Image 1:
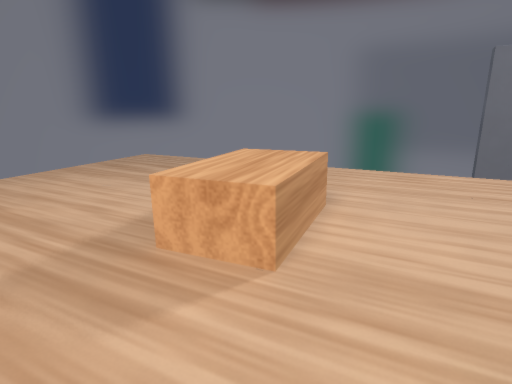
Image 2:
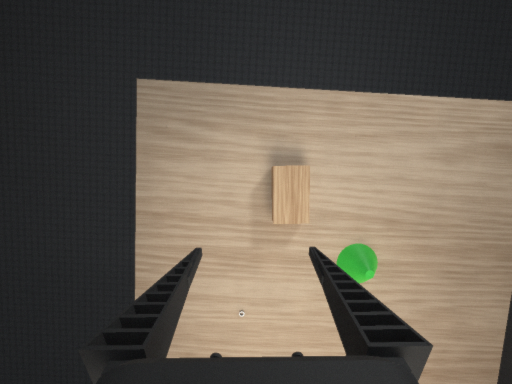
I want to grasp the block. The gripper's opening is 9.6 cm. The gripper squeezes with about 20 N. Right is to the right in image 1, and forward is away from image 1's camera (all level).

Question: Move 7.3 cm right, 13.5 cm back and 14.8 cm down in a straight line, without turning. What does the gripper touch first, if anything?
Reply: Nothing
